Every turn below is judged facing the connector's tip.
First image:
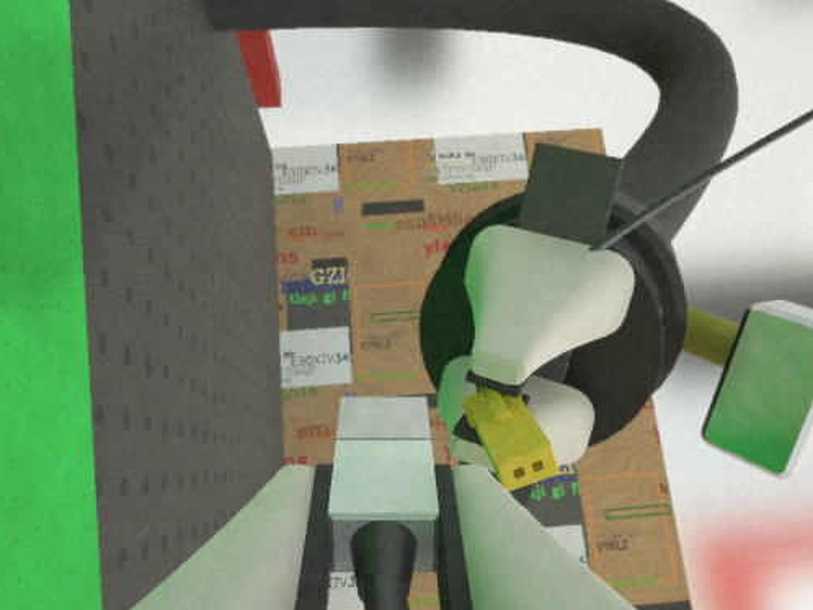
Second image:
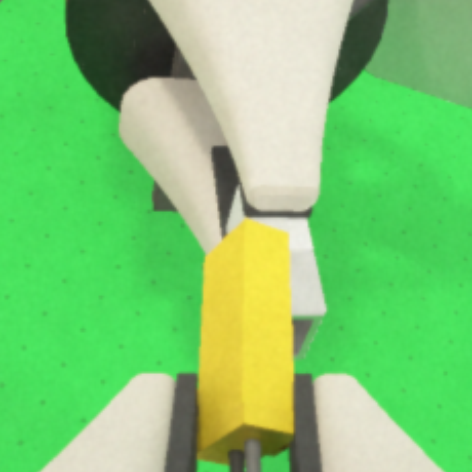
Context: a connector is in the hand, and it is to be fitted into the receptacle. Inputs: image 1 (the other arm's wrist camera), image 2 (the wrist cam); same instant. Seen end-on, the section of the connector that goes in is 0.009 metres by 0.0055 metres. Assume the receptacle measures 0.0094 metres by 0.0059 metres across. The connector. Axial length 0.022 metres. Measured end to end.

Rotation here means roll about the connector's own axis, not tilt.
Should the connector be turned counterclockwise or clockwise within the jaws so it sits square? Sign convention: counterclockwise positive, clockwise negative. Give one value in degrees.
-29
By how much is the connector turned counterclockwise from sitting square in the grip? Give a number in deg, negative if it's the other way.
29
